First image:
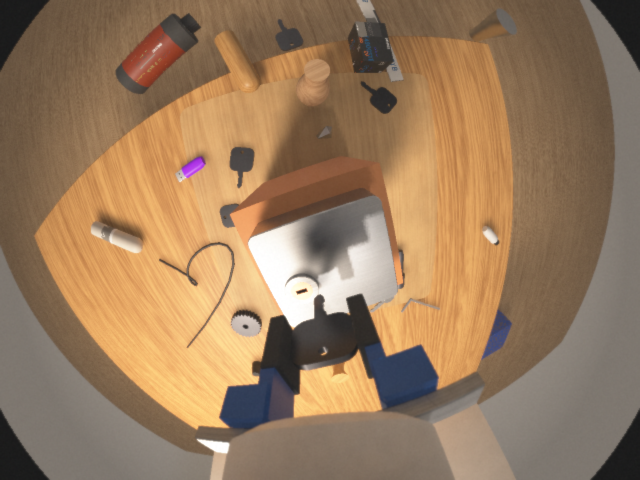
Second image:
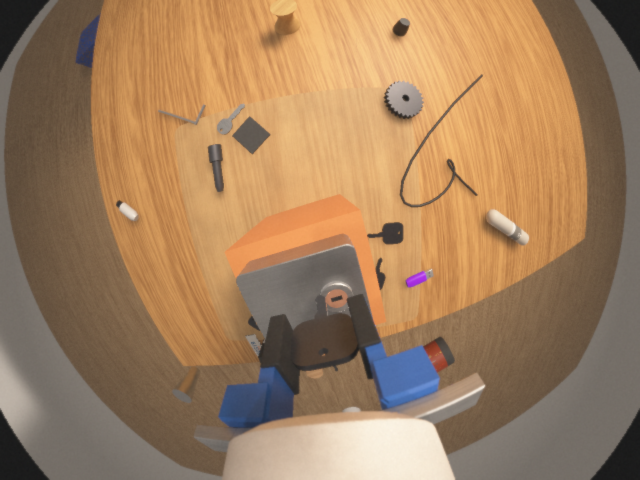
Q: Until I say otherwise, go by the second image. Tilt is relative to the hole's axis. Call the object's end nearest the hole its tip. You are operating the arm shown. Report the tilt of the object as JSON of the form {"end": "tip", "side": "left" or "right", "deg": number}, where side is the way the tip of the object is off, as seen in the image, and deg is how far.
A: {"end": "tip", "side": "left", "deg": 2}
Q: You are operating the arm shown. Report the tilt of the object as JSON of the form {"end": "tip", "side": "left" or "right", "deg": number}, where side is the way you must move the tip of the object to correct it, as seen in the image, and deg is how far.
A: {"end": "tip", "side": "right", "deg": 2}
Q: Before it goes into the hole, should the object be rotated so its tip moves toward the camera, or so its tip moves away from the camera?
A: It should be rotated so its tip moves away from the camera.
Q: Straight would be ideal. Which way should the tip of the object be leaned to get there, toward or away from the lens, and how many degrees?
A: Away from the lens, 4°
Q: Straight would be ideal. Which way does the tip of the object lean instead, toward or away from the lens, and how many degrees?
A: Toward the lens, 4°
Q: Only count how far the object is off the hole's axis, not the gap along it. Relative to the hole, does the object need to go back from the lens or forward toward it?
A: Back from the lens, 3.2 mm.
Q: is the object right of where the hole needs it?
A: no
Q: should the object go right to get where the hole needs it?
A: yes
